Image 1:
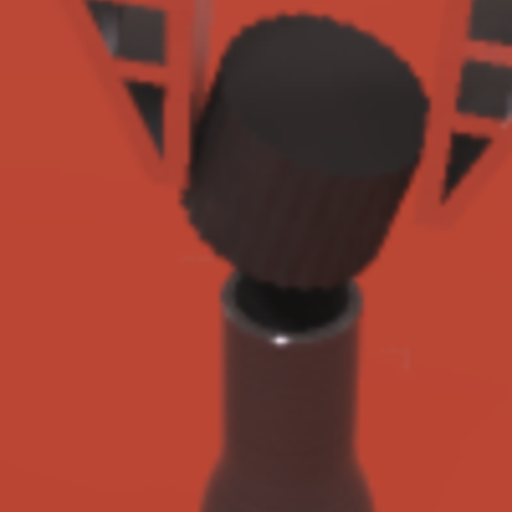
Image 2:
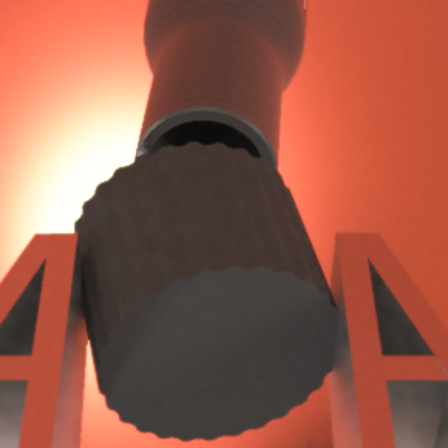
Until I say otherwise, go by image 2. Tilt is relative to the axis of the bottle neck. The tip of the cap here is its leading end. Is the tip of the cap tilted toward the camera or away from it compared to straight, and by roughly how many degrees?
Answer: Toward the camera, 5°
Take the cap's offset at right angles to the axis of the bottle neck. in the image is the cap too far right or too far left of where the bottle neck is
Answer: too far left
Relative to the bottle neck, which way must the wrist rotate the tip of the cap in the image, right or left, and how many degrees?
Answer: Right, 17 degrees
